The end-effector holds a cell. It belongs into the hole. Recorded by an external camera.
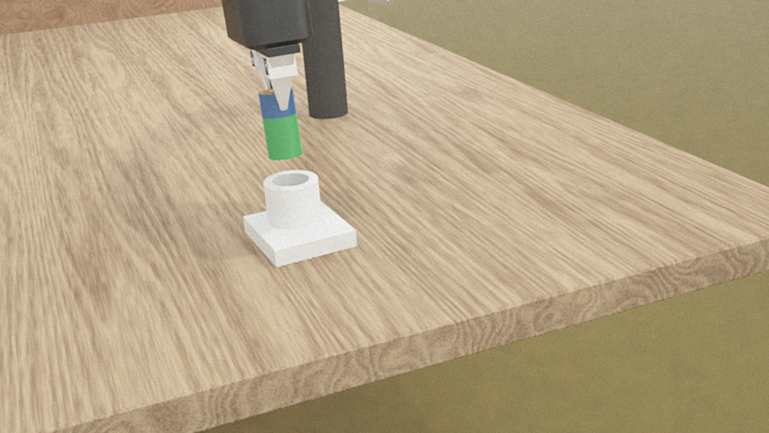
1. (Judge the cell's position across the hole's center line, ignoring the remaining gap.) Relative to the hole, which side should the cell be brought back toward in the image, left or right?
Right
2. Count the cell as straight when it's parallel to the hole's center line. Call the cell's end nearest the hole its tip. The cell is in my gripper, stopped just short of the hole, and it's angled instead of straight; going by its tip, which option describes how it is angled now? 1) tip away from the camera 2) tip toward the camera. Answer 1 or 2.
2
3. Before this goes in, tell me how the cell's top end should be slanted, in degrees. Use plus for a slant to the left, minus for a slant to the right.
-3°
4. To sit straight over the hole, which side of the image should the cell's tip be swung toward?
Left
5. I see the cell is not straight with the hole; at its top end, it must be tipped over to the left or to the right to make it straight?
It must be tipped to the right.
